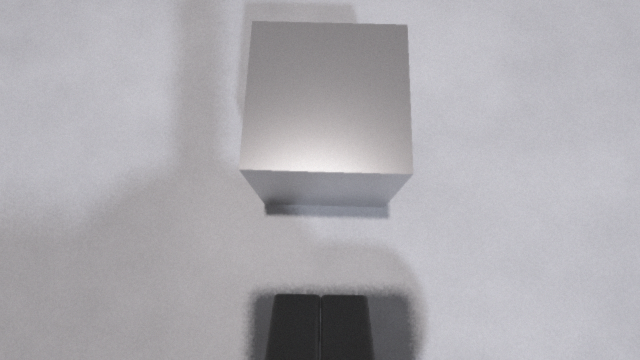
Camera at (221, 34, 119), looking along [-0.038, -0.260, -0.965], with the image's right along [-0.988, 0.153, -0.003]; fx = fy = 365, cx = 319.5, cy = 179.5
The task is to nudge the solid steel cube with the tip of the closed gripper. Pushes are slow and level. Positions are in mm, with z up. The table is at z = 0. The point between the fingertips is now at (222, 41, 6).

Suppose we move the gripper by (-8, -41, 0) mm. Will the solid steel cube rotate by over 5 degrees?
No
